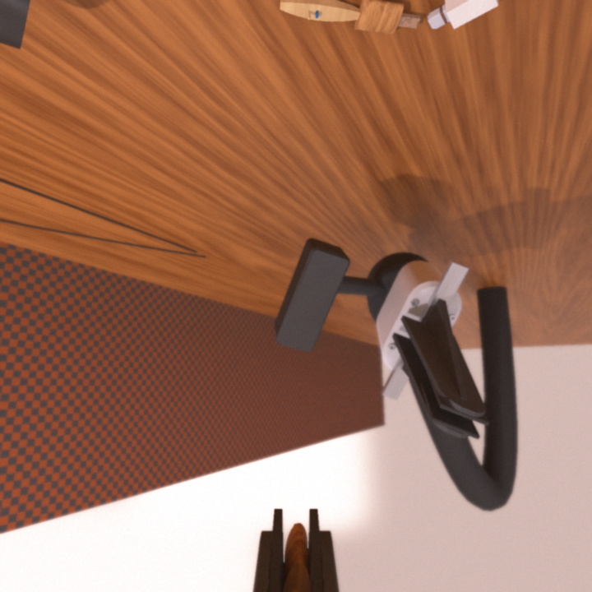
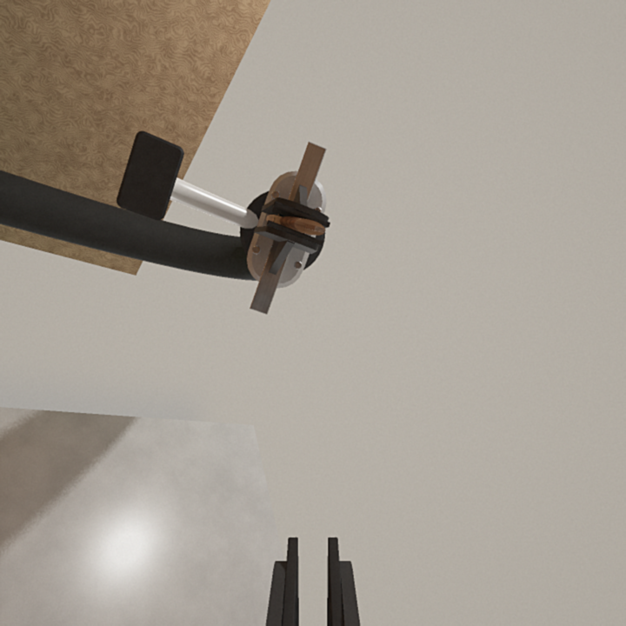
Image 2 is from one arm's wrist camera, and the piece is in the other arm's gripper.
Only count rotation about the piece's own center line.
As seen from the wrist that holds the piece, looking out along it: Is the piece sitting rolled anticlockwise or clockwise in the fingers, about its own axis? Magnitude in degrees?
clockwise, 7 deg

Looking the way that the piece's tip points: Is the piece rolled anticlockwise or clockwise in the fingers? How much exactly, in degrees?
clockwise, 7 deg

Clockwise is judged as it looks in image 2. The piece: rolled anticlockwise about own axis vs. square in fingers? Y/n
yes
